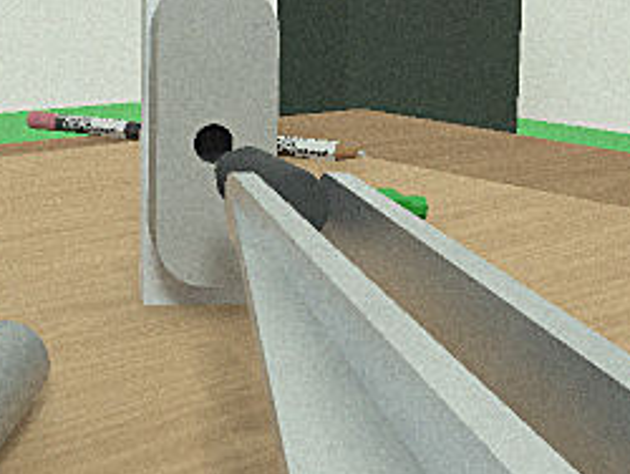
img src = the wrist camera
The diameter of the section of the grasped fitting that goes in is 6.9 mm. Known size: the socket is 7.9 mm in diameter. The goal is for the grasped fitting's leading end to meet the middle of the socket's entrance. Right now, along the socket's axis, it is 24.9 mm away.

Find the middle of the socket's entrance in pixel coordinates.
(213, 143)
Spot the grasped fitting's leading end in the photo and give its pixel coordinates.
(233, 170)
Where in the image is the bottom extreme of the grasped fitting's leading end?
(233, 190)
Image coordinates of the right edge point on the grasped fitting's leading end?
(253, 170)
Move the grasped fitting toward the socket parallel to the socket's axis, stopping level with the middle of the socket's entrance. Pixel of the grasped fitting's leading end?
(205, 144)
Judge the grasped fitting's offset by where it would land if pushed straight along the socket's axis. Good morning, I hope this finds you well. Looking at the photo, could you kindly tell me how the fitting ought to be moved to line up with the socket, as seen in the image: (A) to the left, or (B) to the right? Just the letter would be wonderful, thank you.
B
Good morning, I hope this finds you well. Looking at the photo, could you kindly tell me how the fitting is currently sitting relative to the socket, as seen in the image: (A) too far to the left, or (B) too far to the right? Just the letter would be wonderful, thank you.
A
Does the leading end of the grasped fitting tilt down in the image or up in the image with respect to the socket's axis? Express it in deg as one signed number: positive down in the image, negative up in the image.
3
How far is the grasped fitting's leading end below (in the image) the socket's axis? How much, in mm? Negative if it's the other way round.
0
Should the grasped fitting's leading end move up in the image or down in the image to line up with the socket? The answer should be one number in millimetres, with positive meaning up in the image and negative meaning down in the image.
0
